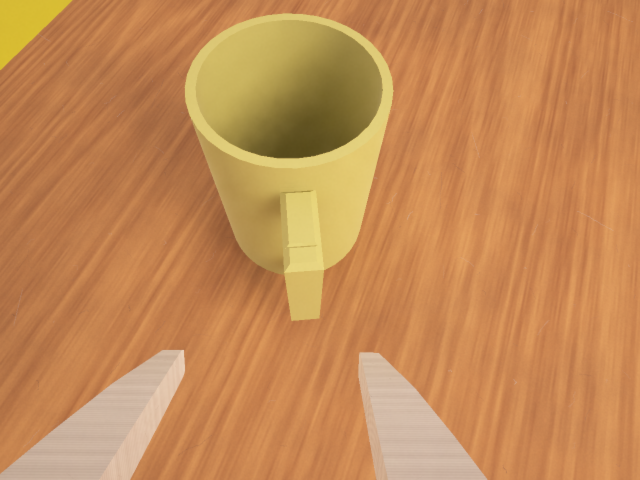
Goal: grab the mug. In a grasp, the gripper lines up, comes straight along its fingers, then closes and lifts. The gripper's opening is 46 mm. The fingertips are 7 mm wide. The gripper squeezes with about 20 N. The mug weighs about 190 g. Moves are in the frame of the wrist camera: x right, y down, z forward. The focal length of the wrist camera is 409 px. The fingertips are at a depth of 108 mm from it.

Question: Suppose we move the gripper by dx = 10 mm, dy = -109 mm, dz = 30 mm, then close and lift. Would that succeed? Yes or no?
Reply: No

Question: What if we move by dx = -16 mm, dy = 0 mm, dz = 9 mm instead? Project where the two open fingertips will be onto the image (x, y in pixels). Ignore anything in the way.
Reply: (137, 350) and (299, 353)

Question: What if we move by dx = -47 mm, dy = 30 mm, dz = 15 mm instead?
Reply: (44, 446) and (198, 448)

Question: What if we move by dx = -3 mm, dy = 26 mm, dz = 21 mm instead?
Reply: (197, 421) and (343, 423)

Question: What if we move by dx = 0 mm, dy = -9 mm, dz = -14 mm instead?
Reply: (164, 339) and (364, 342)

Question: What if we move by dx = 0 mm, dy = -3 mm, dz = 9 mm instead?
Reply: (194, 340) and (355, 343)

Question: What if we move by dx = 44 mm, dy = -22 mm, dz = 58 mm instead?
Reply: (340, 262) and (453, 264)

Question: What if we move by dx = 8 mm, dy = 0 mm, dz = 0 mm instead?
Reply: (214, 360) and (388, 362)
